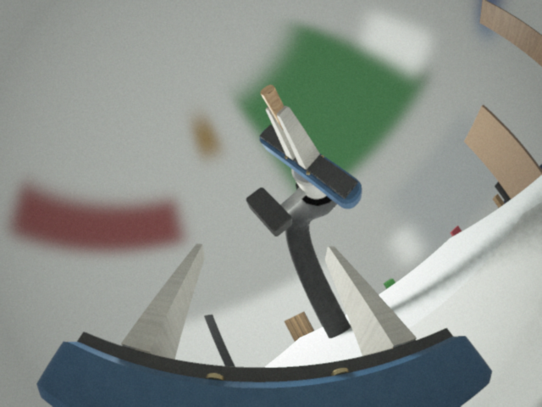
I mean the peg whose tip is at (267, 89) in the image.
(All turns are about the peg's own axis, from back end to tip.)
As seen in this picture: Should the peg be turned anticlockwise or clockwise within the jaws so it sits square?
anticlockwise
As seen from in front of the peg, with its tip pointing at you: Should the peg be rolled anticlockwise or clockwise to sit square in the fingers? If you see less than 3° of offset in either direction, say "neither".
anticlockwise
